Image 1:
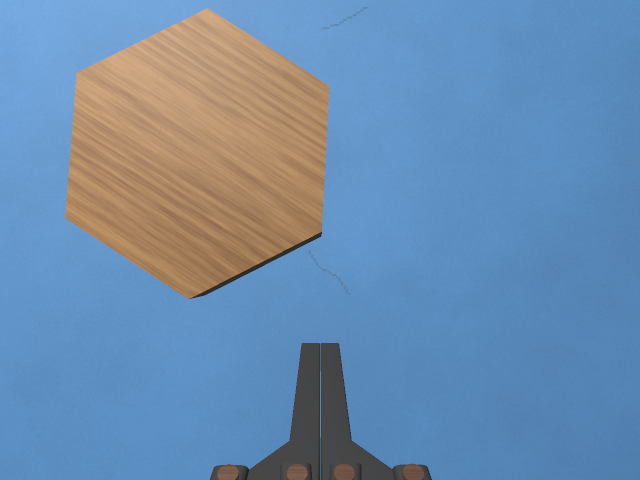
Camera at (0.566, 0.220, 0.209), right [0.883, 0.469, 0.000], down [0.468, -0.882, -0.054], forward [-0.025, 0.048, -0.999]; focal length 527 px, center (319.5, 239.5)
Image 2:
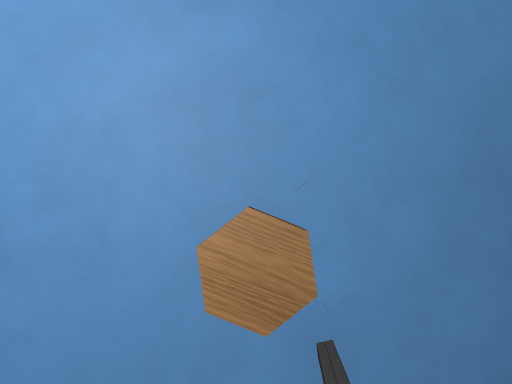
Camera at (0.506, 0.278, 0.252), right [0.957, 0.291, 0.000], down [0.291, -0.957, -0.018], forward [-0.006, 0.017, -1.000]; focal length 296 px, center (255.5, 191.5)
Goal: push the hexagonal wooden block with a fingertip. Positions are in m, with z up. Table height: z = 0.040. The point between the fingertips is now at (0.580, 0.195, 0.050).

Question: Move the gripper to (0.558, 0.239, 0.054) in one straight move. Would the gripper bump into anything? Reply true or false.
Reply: true

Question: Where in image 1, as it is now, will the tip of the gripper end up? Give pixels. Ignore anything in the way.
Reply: (326, 198)
